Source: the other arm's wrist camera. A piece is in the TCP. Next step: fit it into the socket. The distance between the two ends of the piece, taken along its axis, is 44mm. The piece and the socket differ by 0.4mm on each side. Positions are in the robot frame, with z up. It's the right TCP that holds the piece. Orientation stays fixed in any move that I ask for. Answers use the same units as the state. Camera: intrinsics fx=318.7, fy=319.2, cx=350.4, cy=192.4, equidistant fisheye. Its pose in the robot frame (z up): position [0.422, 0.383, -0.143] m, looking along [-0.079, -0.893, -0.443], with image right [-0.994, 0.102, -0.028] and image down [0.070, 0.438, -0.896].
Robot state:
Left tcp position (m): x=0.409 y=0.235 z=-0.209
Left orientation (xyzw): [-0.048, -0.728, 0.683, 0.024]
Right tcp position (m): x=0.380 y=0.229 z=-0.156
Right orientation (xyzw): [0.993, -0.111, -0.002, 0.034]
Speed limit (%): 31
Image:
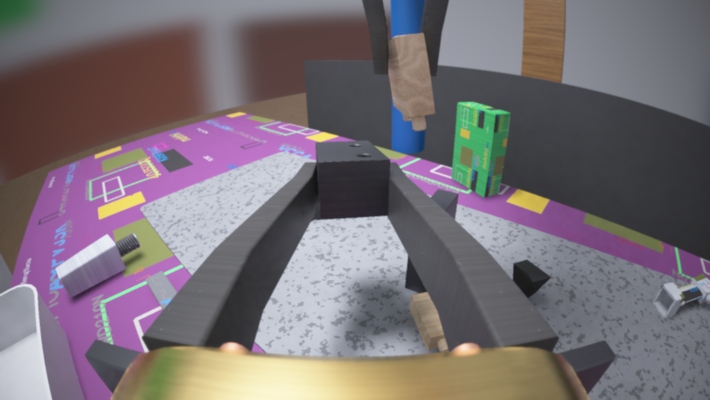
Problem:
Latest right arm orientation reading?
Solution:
[0.993, -0.111, -0.002, 0.034]
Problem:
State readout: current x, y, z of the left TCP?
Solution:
x=0.409 y=0.235 z=-0.209
